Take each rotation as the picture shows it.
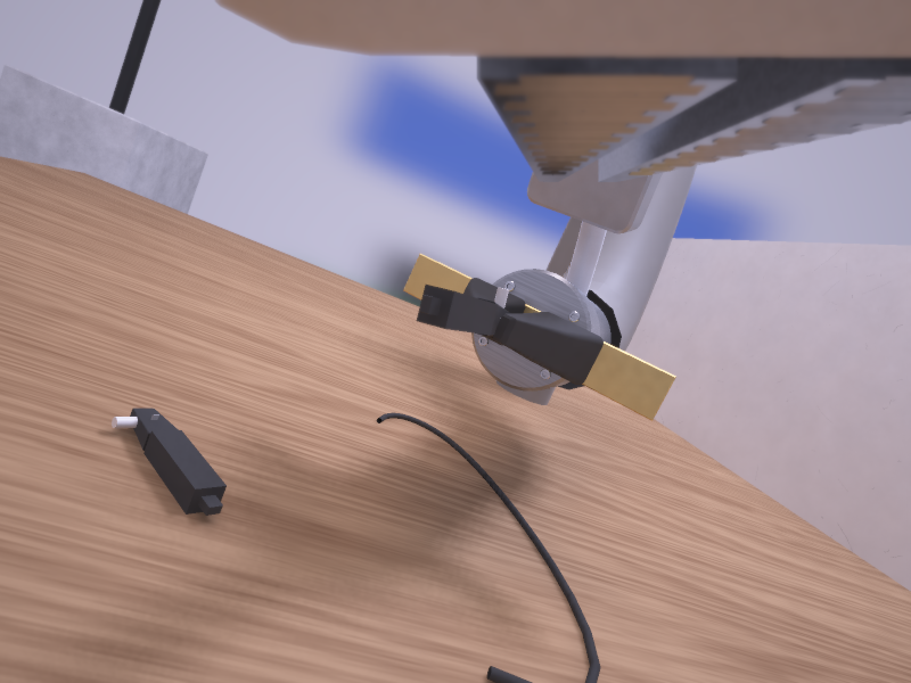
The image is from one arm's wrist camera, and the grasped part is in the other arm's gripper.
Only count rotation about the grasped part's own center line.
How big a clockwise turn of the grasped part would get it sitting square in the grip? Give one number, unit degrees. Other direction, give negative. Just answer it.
12
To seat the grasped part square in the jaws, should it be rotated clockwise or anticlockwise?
clockwise
